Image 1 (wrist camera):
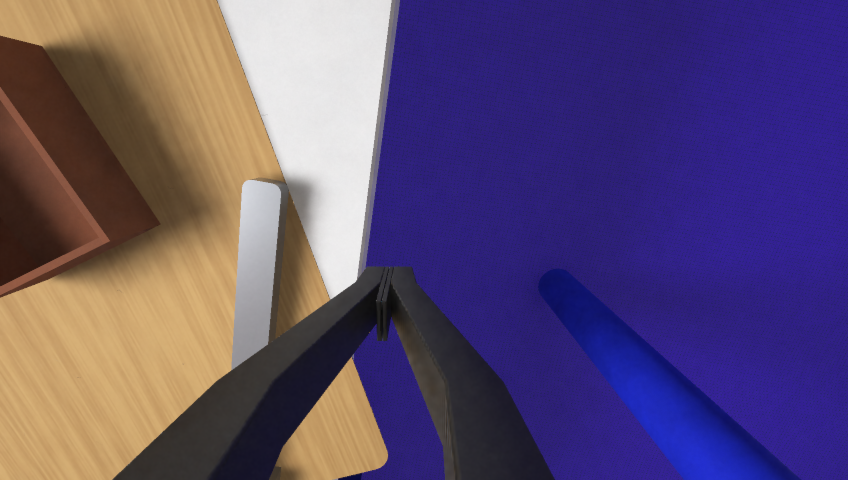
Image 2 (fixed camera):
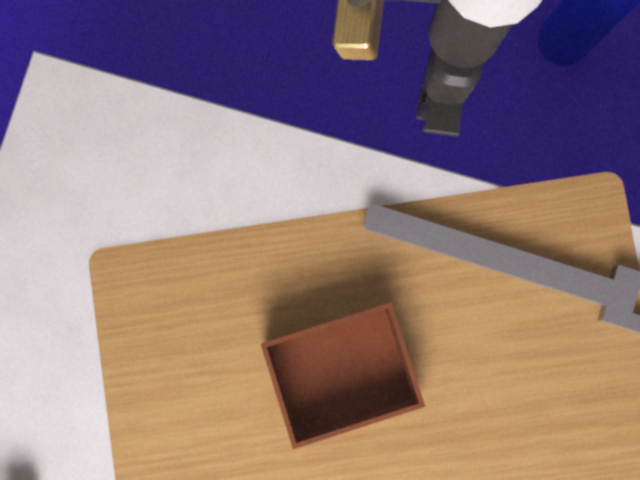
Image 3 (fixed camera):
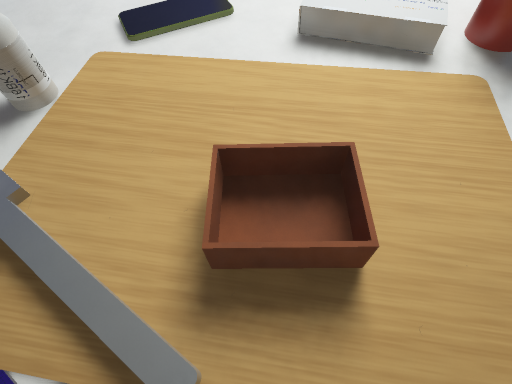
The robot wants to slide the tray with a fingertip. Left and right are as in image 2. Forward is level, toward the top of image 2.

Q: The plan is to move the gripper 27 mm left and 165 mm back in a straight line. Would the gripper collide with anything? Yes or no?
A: No
